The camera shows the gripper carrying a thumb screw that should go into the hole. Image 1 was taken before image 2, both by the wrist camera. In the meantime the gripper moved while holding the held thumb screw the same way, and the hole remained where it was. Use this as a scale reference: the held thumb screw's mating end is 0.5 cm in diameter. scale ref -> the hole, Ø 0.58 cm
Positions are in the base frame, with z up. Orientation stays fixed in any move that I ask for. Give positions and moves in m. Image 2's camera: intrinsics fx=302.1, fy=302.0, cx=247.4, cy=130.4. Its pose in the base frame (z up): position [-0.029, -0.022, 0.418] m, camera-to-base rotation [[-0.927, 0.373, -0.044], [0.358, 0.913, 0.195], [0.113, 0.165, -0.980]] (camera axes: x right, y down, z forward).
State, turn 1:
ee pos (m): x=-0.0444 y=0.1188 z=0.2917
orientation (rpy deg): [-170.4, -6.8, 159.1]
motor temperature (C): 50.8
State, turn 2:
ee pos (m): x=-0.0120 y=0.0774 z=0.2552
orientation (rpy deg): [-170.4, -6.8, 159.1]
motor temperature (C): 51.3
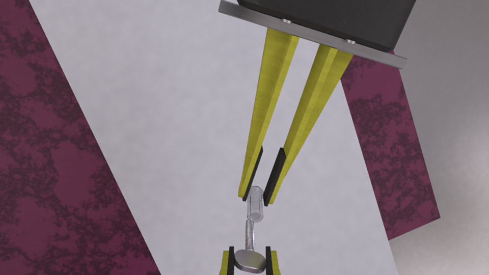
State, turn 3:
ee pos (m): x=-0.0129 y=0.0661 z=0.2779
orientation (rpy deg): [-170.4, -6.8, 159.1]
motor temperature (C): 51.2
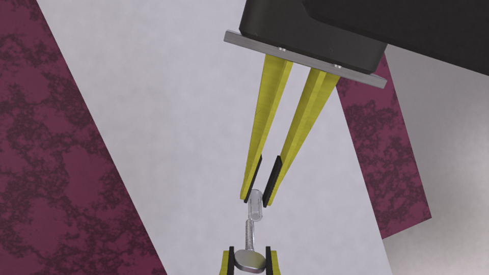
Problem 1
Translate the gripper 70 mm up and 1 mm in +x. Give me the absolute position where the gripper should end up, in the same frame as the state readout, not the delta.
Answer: x=-0.0119 y=0.0661 z=0.3479
